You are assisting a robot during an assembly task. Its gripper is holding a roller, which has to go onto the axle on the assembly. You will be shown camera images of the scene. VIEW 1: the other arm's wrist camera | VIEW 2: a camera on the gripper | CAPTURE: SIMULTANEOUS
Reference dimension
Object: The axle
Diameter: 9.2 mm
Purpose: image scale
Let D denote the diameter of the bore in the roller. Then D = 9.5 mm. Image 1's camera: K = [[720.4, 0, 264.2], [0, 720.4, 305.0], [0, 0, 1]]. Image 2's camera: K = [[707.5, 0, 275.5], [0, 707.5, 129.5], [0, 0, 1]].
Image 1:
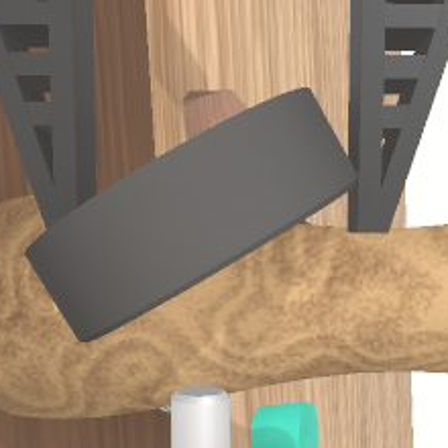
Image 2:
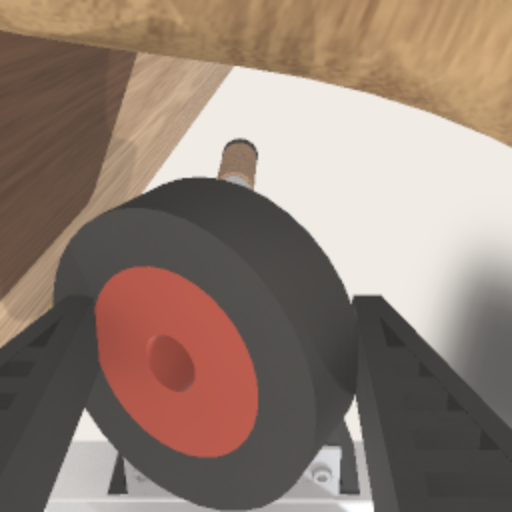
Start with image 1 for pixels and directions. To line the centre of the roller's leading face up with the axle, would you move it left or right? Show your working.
Leading end at (221, 261), axle at (200, 391)
Gap along the axis ≈ 20.0 mm
Pushed straight on, it lands at (221, 386)
Its miss has a component of 21.4 px right
Scale that way ≈ 6.34 px/mm
Offset = 21.4 / 6.34 = 3.4 mm
Final answer: Left

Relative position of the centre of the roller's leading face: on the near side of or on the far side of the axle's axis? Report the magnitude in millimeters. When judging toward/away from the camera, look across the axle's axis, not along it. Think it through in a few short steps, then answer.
Image 1: leading end at (221, 261), axle at (200, 391)
Image 2: leading end at (228, 315), axle at (219, 277)
Let g be the gap along the axis, d the offset away from image 1's camera, and s the offset to the right in image 1
s ≈ 3.4 mm
In image 1 it looks 20.1 mm out along the axis: 0.97 g + 0.23 d = 20.1
In image 2 it looks 6.0 mm out along the axis: 0.47 g - 0.86 d - 0.21 s = 6.0
Solving: g = 20.0 mm, d = 3.1 mm
Final answer: Far side, 3.1 mm

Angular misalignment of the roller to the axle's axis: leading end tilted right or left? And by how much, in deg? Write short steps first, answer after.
Leading end at (221, 261)
10 mm back along its center line: (188, 206)
If it were straight, that would be at (221, 197)
The difference has a component of 32.6 px left
At about 6.44 px/mm, that's 32.6 / 6.44 = 5.1 mm
Its back end leans asin(5.1 / 10) = 31° that way, so its leading end points right
Final answer: Right, 31°
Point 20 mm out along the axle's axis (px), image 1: (199, 262)
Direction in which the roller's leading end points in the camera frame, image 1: [0.50, 0.86, 0.12]
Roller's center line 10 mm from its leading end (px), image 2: (192, 344)
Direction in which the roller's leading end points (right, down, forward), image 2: [0.51, -0.25, 0.82]
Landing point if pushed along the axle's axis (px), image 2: (235, 262)
